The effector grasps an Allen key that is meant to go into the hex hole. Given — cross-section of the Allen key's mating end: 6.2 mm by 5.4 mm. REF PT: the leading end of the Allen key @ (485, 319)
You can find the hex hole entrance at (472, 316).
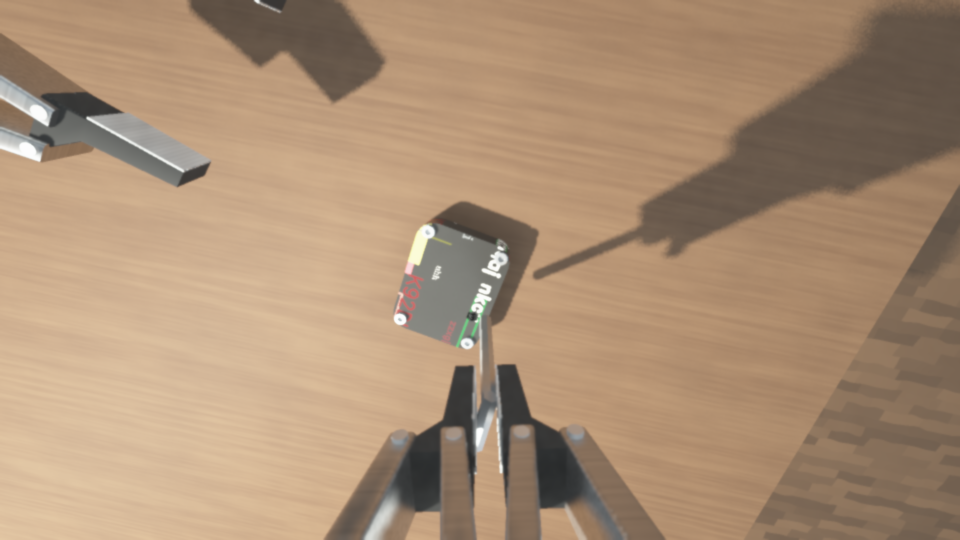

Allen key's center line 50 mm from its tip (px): (488, 381)
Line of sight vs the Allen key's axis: 30 degrees
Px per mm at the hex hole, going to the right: 1.8
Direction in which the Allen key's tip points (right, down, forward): [-0.01, -0.38, 0.92]
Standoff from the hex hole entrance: 11.6 mm
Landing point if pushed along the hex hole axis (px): (486, 309)
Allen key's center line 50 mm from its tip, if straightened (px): (475, 375)
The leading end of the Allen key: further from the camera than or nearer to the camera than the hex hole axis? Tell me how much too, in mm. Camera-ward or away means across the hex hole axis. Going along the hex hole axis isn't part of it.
Nearer, 5.9 mm
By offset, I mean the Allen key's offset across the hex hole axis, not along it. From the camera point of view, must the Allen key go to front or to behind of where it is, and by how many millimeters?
To behind, 5.9 mm
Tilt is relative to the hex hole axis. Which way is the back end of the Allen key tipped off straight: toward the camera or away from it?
The back end is tipped away from the camera.
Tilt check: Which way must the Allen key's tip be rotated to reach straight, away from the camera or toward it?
The tip must be rotated 2° away from the camera.
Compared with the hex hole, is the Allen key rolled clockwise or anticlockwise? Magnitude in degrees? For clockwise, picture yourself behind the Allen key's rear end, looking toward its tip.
Anticlockwise, 6 degrees
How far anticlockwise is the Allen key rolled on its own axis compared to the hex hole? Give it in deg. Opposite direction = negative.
+6
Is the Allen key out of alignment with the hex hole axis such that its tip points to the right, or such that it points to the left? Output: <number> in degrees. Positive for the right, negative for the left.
-6
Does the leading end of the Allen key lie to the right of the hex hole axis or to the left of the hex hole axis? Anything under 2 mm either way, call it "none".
Right
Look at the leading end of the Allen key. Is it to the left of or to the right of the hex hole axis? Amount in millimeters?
Right, 6.9 mm
